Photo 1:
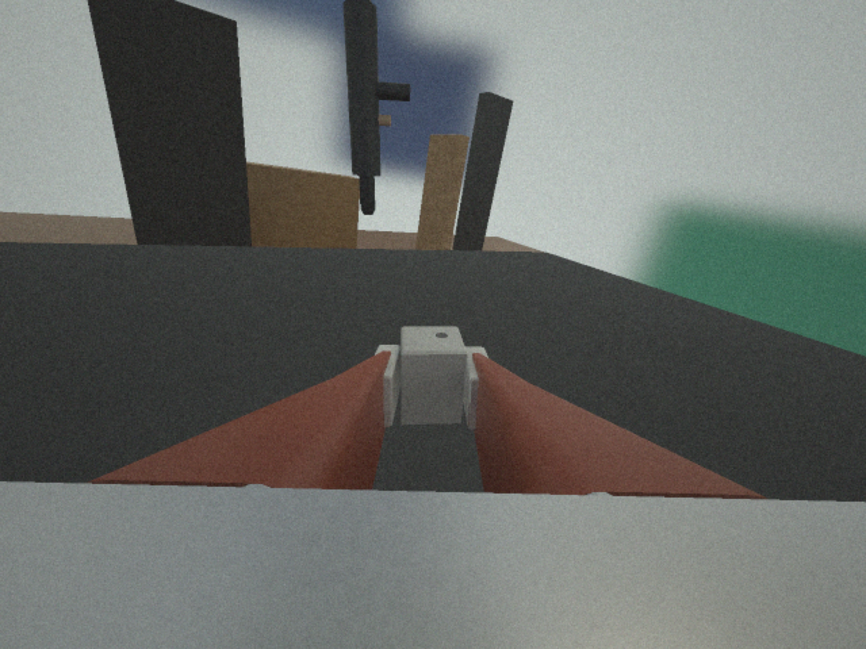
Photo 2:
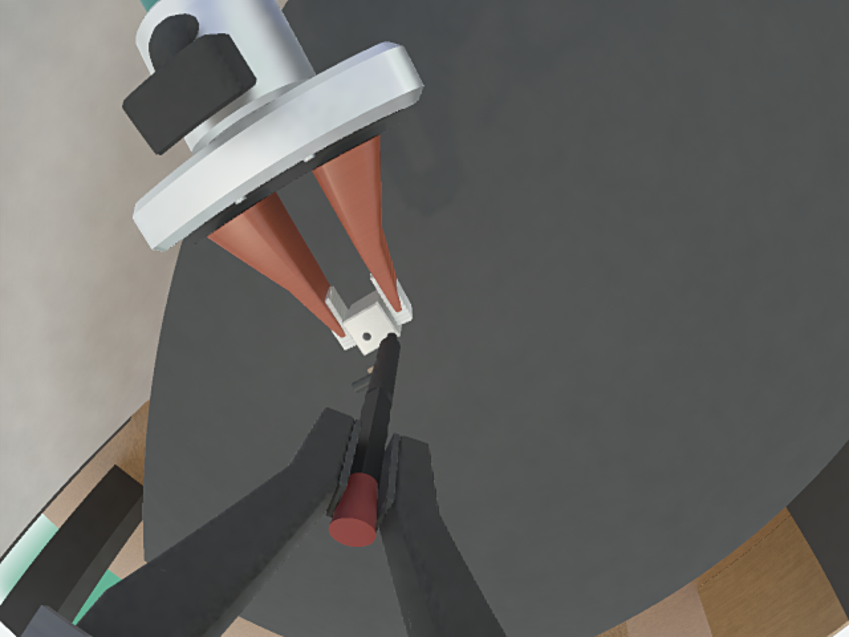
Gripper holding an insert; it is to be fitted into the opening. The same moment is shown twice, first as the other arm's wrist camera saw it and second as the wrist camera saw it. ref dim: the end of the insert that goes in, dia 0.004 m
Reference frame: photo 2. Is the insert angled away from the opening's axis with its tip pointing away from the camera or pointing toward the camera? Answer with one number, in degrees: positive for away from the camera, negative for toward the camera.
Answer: 0
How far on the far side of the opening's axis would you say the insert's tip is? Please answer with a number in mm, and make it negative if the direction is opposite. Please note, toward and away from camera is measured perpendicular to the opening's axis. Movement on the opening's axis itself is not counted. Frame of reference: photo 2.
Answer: -21.8
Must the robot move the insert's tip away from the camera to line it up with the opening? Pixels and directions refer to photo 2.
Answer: Yes
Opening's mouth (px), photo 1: [441, 335]
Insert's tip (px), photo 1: [368, 214]
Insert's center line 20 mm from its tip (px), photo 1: [364, 130]
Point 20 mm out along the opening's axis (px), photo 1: [444, 280]
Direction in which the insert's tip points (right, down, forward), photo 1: [-0.04, 0.91, 0.42]
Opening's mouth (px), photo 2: [366, 336]
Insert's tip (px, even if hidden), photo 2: [392, 335]
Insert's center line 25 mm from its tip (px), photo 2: [385, 367]
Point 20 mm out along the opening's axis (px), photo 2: [360, 354]
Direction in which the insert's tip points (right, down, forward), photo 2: [0.01, -0.33, 0.94]
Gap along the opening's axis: 40.5 mm
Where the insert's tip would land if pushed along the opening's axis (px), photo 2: [399, 301]
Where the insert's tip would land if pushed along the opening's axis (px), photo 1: [373, 344]
